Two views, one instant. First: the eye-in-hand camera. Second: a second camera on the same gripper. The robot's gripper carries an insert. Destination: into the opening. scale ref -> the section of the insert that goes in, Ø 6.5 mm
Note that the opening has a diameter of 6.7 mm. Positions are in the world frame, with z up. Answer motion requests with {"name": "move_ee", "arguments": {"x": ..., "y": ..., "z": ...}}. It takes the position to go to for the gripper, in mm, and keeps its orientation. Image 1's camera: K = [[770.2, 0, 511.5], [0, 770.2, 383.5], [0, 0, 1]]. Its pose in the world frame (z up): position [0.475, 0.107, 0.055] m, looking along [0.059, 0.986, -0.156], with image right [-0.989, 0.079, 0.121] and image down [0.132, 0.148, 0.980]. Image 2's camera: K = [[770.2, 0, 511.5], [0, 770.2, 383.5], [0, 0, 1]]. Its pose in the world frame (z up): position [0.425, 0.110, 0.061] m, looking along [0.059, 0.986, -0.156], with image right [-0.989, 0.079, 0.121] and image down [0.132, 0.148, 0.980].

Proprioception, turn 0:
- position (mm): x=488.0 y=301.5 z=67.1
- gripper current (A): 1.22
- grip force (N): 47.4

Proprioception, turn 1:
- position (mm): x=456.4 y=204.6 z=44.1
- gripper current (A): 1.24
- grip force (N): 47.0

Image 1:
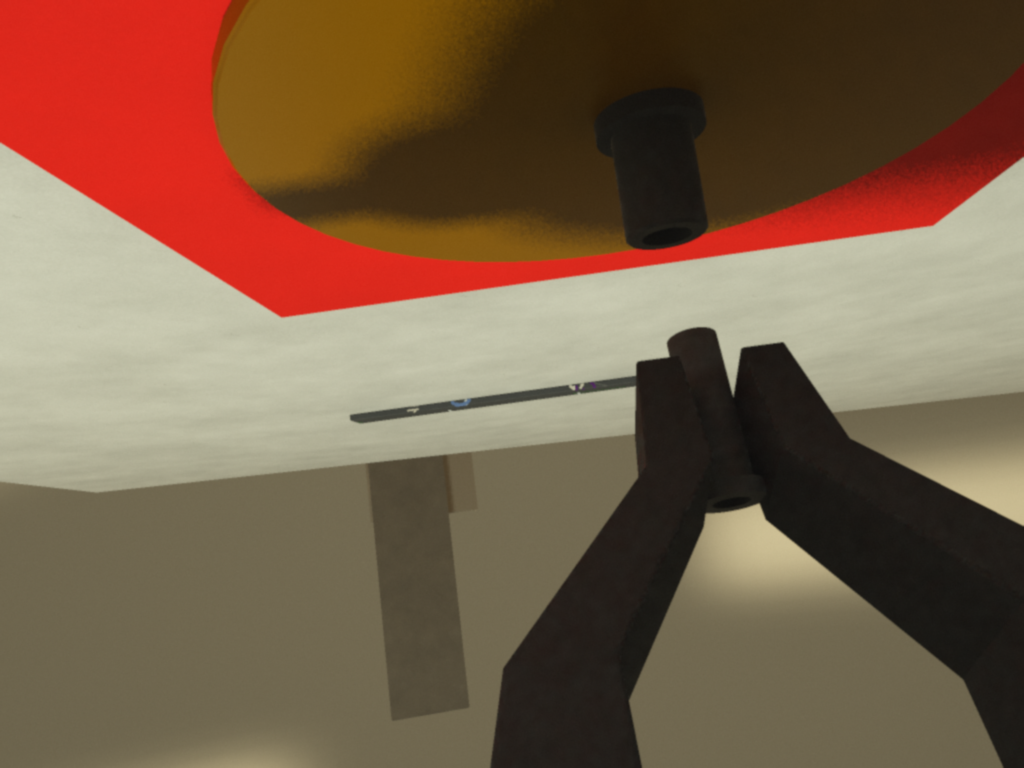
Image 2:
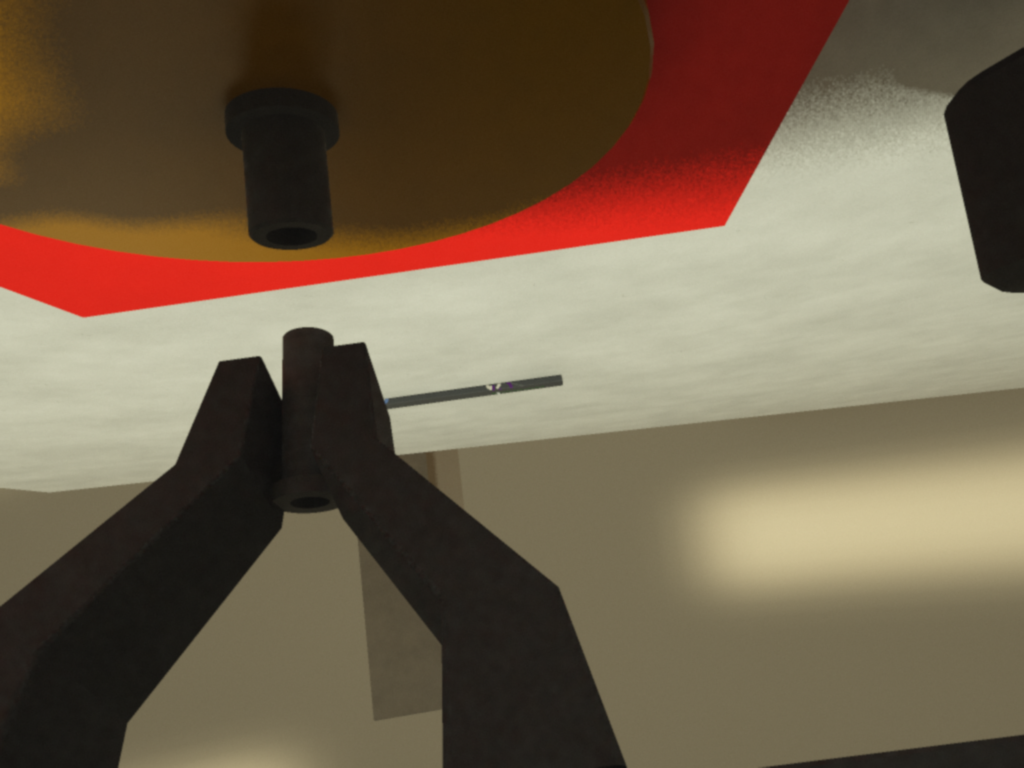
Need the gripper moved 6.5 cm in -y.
{"name": "move_ee", "arguments": {"x": 456.4, "y": 139.6, "z": 44.1}}
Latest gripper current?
1.24 A
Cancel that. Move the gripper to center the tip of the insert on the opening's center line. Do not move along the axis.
{"name": "move_ee", "arguments": {"x": 457.4, "y": 204.4, "z": 44.1}}
